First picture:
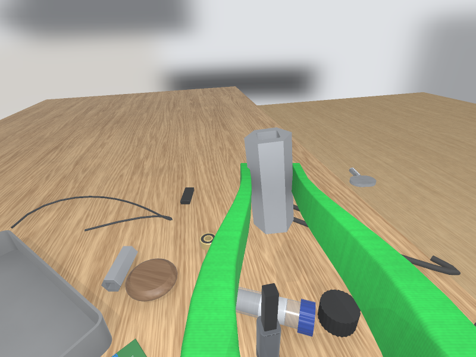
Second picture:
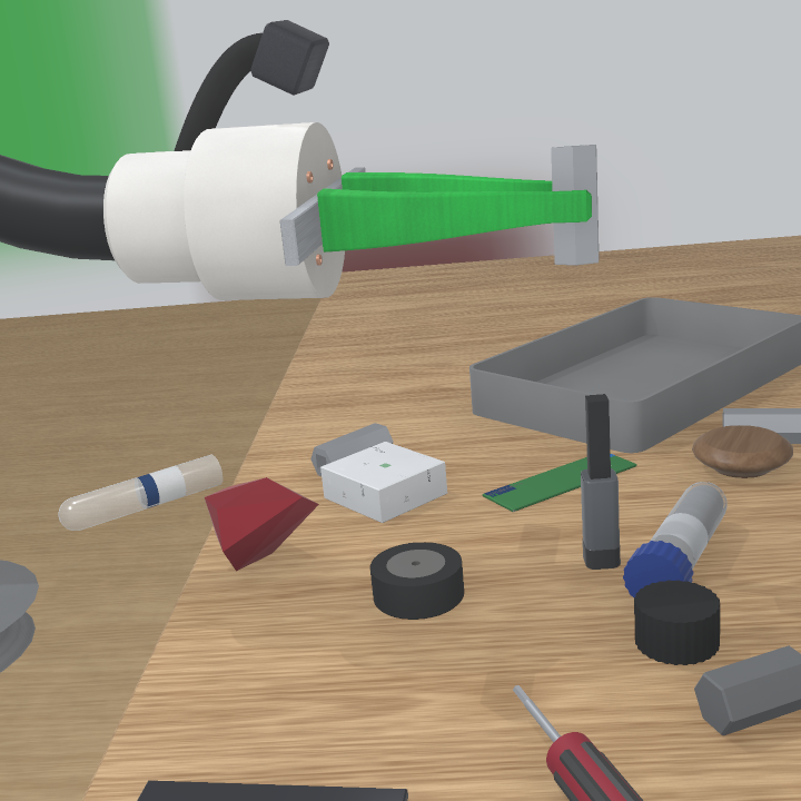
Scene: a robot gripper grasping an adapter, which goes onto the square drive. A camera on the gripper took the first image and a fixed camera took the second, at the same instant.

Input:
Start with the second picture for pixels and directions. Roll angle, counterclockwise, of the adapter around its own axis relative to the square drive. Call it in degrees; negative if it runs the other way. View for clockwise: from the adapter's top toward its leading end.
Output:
-11
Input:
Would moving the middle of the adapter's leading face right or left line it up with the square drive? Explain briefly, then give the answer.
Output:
Leading end at (577,262), square drive at (596,398)
Gap along the axis ≈ 62.7 mm
Pushed straight on, it lands at (581,397)
Its miss has a component of 15.0 px left
Scale that way ≈ 2.23 px/mm
Offset = 15.0 / 2.23 = 6.7 mm
=> right
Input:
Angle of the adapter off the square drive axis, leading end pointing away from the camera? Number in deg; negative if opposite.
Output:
-5
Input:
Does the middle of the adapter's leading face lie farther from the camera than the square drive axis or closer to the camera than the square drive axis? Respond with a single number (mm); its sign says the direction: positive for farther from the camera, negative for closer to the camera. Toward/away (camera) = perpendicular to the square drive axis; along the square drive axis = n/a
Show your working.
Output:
The second picture: leading end at (577,262), square drive at (596,398)
The first picture: leading end at (273,222), square drive at (270,289)
Let g be the gap along the axis, d the offset away from the second picture's camera, and s the offset to the right in the second picture
s ≈ -6.7 mm
In the second picture it looks 59.5 mm out along the axis: 0.94 g + 0.33 d = 59.5
In the first picture it looks 0.2 mm across the axis (right is positive): -0.98 d - 0.21 s = 0.2
Solving: g = 62.9 mm, d = 1.2 mm
=> 1.2
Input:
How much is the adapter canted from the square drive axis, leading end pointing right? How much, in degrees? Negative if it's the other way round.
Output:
0
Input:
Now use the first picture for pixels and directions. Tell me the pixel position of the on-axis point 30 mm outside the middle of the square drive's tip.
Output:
(271,257)
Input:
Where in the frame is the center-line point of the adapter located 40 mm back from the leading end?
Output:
(269,154)
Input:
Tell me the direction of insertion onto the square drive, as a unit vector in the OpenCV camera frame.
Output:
[0.04, 0.88, 0.47]
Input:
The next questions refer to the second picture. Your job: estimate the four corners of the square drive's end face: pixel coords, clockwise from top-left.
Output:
(584,395), (605,393), (609,400), (588,402)
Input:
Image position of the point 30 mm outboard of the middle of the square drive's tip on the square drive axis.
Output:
(595,334)
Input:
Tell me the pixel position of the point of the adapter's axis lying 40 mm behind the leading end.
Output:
(574,168)
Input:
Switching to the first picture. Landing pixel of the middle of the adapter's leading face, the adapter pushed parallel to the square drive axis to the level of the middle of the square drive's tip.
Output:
(270,298)
